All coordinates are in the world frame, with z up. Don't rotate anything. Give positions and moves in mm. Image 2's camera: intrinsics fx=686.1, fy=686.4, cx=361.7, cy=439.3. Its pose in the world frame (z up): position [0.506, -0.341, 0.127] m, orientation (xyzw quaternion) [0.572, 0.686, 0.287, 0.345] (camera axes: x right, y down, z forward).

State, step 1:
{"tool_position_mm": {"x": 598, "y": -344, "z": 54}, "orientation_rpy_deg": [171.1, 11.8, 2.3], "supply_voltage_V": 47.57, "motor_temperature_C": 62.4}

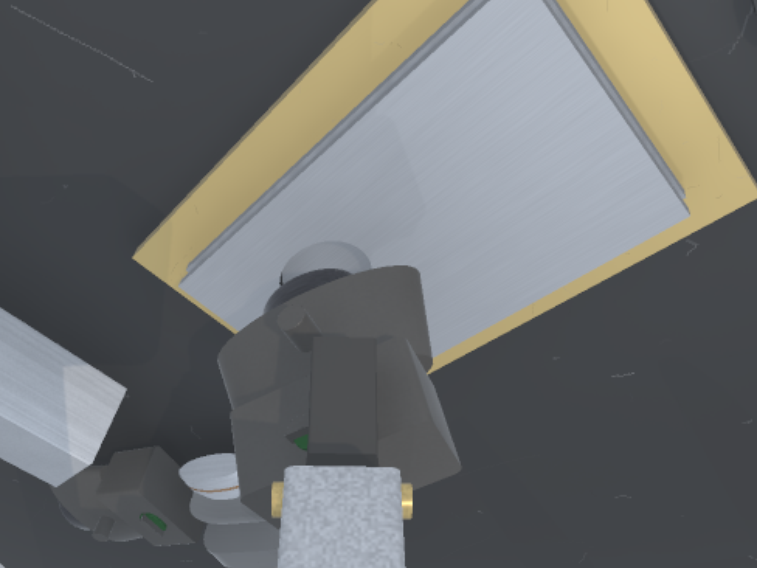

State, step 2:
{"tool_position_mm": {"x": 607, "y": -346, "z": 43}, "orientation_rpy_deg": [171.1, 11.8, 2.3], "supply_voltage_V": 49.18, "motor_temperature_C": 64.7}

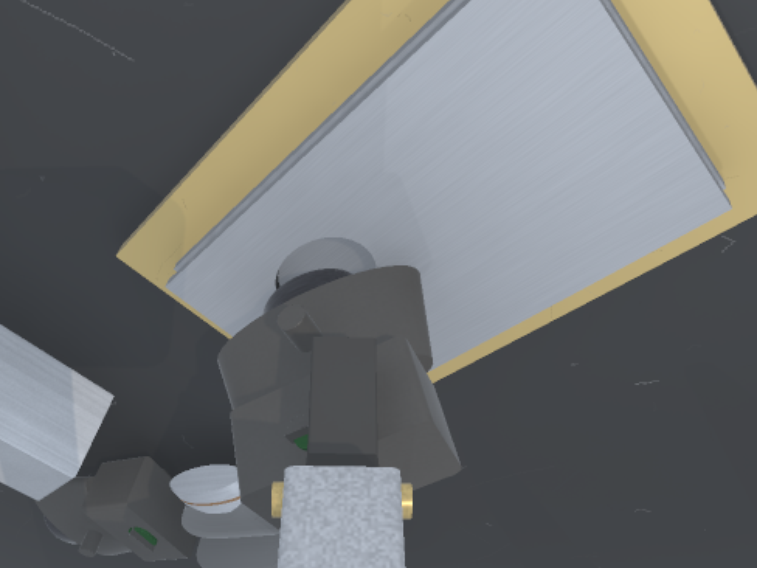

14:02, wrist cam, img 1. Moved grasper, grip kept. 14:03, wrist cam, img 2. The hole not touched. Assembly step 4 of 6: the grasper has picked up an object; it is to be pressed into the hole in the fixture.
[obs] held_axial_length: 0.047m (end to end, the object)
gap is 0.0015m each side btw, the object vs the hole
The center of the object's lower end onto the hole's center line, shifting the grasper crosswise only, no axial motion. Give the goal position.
{"x": 604, "y": -344, "z": 43}
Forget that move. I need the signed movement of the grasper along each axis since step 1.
{"x": 9, "y": -2, "z": -11}
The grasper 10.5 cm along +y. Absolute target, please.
{"x": 607, "y": -241, "z": 43}
